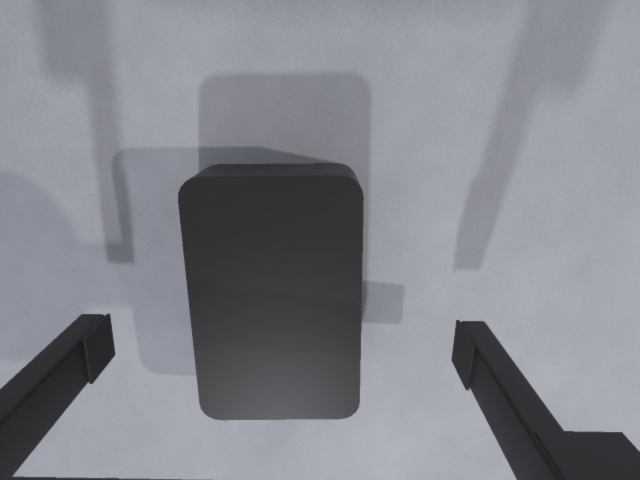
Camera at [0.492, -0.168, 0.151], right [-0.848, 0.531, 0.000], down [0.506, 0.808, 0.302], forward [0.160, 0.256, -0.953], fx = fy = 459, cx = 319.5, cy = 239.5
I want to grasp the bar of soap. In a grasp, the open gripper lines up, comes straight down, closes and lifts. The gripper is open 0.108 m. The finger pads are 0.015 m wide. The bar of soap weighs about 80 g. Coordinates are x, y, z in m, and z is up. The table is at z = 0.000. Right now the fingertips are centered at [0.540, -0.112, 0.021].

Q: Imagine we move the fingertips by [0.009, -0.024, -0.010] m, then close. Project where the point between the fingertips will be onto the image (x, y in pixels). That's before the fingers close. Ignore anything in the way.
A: [223, 280]

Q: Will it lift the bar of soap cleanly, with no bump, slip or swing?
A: Yes.

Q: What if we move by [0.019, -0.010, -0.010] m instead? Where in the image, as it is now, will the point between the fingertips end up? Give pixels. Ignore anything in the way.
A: [224, 325]
